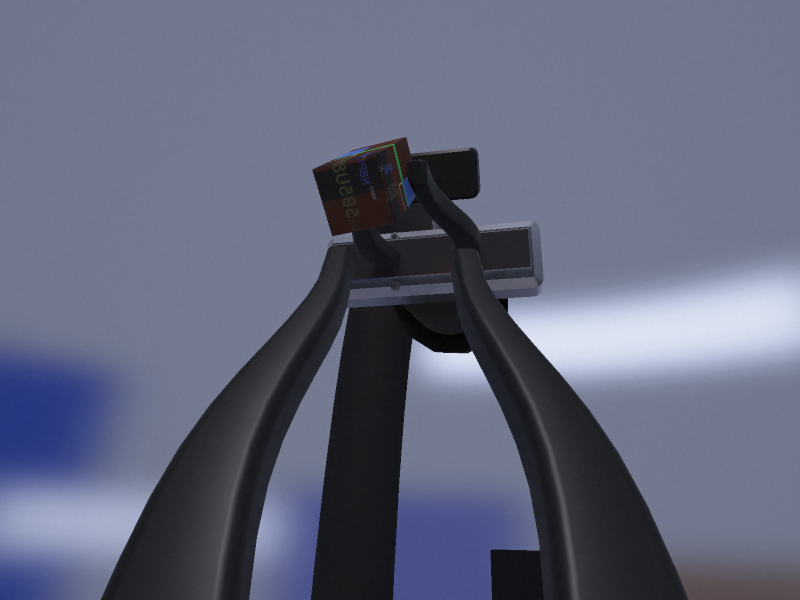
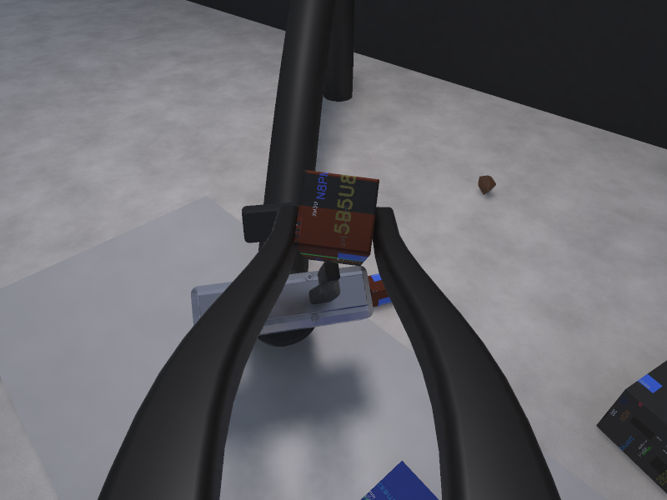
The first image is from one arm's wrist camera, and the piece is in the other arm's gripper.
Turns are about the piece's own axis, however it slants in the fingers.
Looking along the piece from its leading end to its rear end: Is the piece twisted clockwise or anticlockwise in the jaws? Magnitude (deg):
Anticlockwise, 6°
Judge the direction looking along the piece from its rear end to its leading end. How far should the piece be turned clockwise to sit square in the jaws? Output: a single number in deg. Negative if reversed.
-6
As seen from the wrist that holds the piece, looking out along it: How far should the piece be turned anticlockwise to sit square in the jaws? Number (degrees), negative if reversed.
6
